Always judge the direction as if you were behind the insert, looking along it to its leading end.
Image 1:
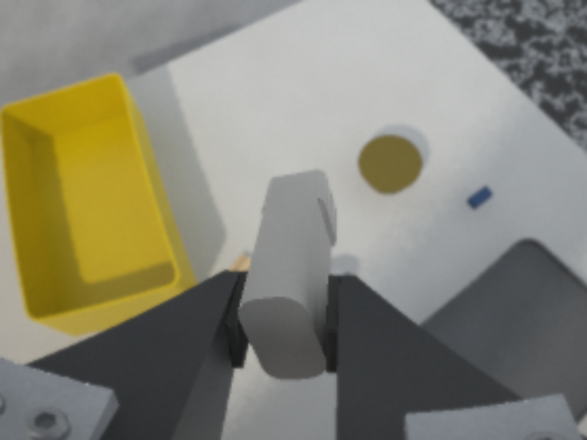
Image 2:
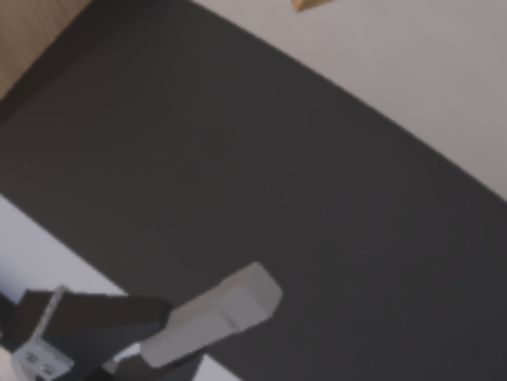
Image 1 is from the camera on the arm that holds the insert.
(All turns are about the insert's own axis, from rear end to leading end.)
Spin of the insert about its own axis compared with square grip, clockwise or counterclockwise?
counterclockwise

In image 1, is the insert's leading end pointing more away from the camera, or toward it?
away
